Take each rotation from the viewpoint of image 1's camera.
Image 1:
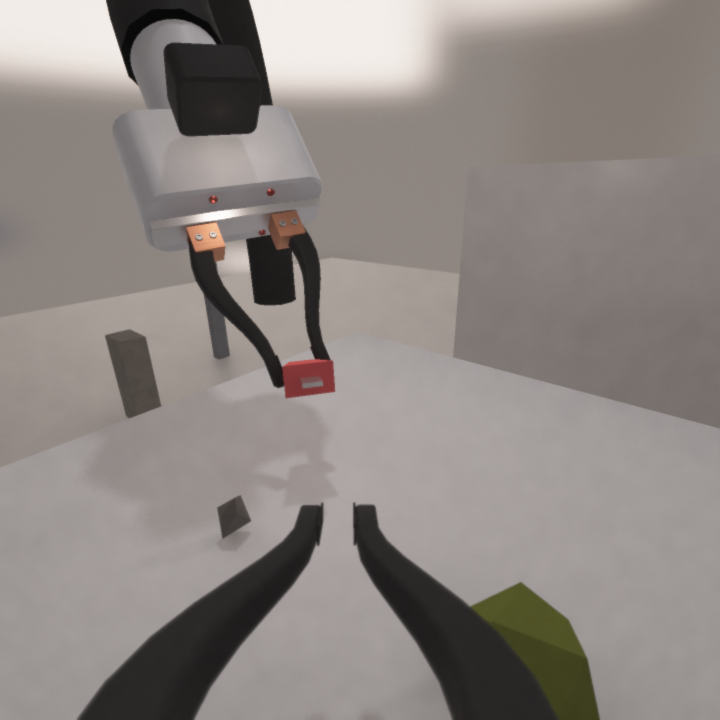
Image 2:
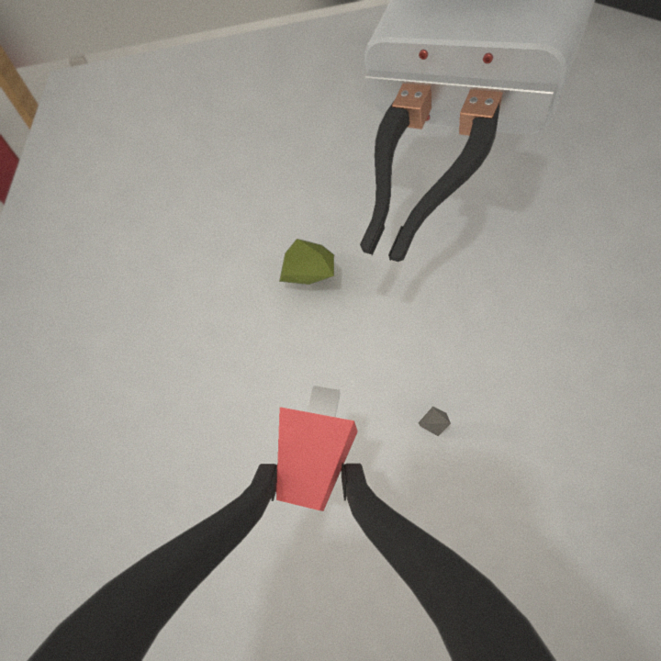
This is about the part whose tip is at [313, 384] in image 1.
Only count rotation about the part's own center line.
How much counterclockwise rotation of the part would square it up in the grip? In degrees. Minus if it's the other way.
9
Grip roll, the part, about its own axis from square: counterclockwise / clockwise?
clockwise
